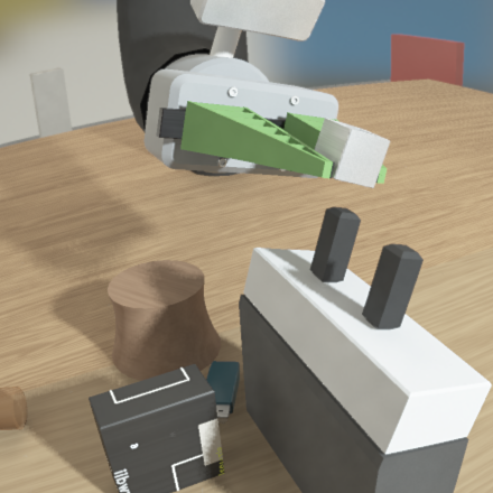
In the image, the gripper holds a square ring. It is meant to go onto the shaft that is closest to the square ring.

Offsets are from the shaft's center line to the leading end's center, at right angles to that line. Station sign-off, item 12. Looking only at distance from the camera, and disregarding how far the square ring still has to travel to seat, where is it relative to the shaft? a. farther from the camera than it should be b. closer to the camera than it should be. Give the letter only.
a

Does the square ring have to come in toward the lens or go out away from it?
in

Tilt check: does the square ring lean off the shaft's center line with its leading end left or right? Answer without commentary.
left

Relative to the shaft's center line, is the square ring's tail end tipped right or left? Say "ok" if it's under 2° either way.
right

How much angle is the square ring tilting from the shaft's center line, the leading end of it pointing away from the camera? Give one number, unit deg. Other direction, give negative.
-1
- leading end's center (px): [341, 176]
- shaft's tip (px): [344, 210]
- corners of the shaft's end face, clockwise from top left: [333, 206], [346, 208], [356, 213], [342, 212]
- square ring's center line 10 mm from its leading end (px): [349, 151]
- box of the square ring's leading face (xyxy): [308, 164, 374, 188]
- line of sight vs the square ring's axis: 82°
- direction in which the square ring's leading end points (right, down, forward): [-0.28, 0.88, 0.39]
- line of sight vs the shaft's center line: 78°
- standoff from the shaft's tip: 11.6 mm
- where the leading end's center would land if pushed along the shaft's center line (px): [333, 204]
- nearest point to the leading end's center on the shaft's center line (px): [352, 181]
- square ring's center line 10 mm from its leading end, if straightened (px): [347, 151]
